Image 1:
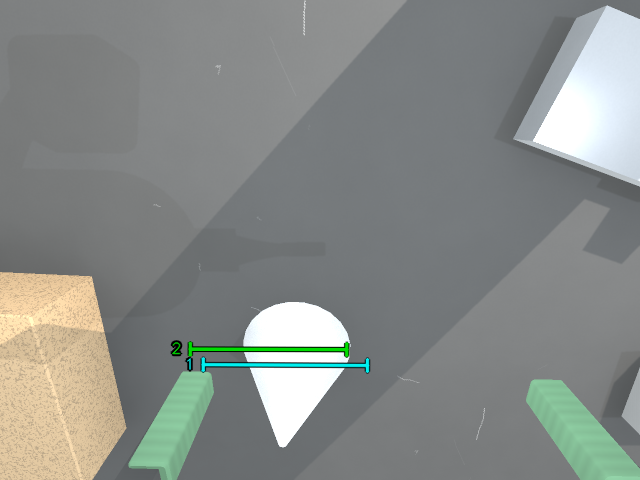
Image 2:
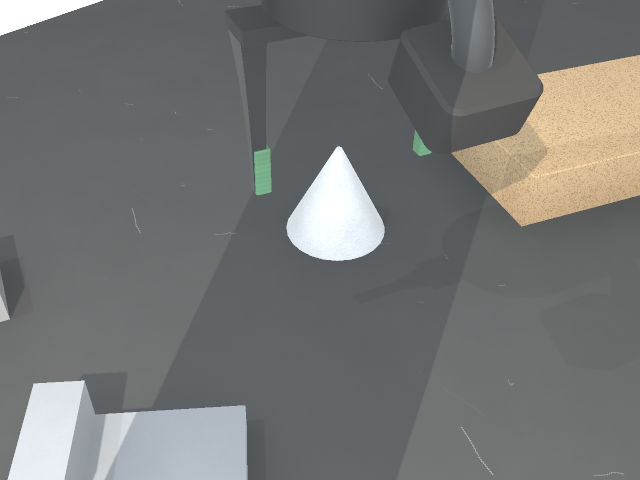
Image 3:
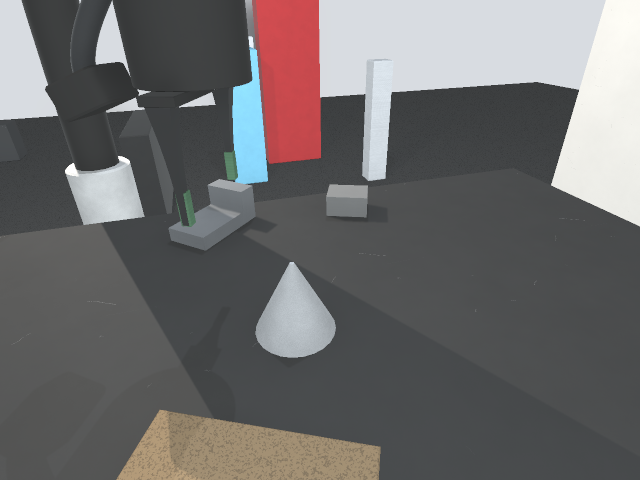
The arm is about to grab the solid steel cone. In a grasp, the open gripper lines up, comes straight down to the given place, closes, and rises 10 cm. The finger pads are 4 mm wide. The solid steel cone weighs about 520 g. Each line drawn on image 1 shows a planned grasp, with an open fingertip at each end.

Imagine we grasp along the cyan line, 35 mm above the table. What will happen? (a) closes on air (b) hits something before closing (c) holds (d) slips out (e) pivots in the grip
a

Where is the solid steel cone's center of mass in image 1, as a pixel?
(293, 368)
